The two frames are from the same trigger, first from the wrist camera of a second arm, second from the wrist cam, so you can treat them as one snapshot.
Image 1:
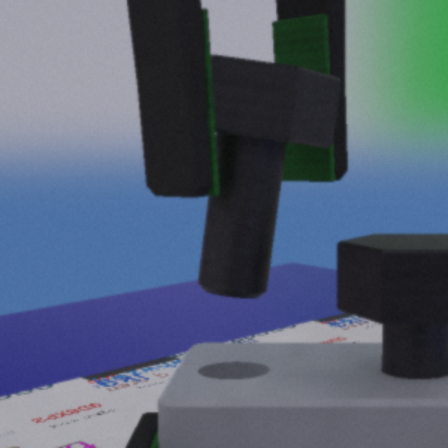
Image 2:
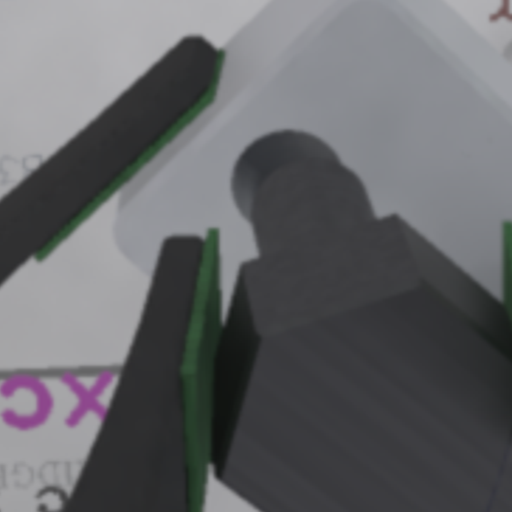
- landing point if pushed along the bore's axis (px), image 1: (232, 365)
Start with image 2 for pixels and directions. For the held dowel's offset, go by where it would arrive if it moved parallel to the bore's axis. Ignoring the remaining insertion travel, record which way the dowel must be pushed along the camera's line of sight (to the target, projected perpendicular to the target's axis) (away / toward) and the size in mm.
Away, 3 mm
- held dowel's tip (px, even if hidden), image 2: (308, 207)
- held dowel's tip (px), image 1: (231, 293)
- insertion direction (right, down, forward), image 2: [-0.06, -0.25, 0.97]
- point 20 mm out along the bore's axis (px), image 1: (232, 246)
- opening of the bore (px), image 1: (234, 370)
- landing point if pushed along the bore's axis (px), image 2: (306, 159)
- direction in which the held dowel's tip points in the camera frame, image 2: [-0.18, -0.32, 0.93]
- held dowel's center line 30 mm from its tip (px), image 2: (362, 381)
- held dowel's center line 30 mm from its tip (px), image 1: (255, 107)
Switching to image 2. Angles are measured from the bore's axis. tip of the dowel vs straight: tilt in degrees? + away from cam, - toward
-4°
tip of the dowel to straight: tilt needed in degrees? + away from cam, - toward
+4°
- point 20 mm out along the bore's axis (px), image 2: (291, 269)
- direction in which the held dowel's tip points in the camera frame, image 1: [-0.14, 0.99, 0.10]
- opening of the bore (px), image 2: (288, 183)
